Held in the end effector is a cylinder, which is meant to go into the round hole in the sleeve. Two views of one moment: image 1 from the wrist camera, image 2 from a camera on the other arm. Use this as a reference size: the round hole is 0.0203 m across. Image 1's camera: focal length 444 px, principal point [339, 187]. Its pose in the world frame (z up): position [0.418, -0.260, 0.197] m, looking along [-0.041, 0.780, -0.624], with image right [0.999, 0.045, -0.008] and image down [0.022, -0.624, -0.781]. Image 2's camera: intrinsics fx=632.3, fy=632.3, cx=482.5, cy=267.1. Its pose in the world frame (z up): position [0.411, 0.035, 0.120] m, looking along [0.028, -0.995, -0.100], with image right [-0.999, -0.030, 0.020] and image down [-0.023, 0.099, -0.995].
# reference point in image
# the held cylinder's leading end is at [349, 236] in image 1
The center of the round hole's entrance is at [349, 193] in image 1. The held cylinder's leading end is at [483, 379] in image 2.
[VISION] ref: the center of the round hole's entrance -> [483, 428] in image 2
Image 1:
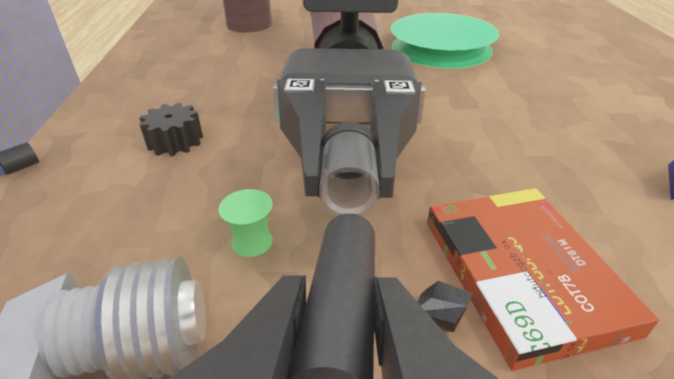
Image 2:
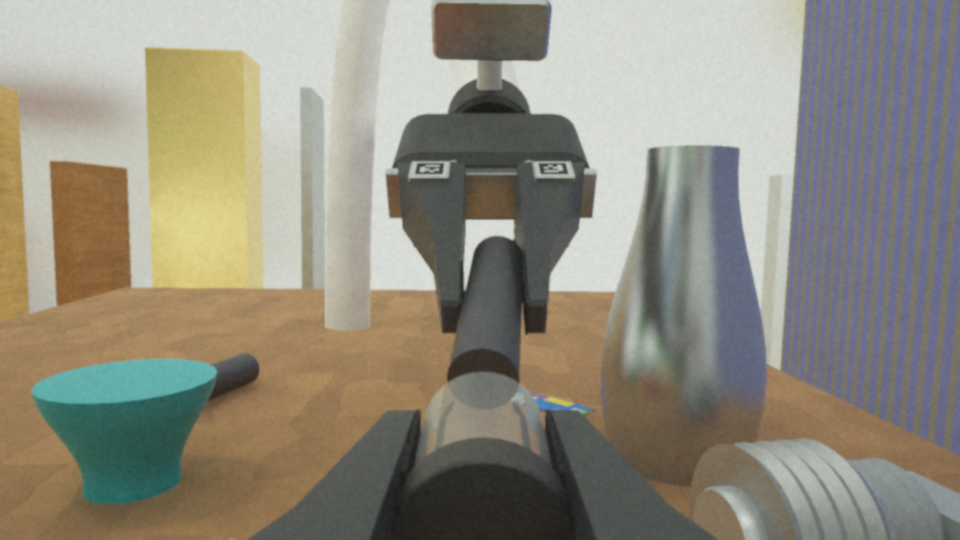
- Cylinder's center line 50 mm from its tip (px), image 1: [339, 313]
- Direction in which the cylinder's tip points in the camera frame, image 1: [0.08, -0.34, 0.94]
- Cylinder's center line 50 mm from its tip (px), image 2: [493, 297]
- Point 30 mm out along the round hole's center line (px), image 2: [483, 380]
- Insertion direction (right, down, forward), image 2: [0.00, 0.19, -0.98]
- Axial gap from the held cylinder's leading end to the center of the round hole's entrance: 30.6 mm
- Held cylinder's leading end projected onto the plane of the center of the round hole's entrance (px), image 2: [483, 428]
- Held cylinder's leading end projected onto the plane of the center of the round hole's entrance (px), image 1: [349, 193]
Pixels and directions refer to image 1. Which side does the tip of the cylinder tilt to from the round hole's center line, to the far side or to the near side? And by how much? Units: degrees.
Far side, 14 degrees
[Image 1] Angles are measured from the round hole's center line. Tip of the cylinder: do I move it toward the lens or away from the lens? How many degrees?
Toward the lens, 14°
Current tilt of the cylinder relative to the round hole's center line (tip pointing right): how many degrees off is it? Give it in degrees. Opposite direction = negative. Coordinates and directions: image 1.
+4
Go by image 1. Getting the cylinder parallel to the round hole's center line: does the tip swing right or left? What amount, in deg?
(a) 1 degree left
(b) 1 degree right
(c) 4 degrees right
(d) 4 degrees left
d
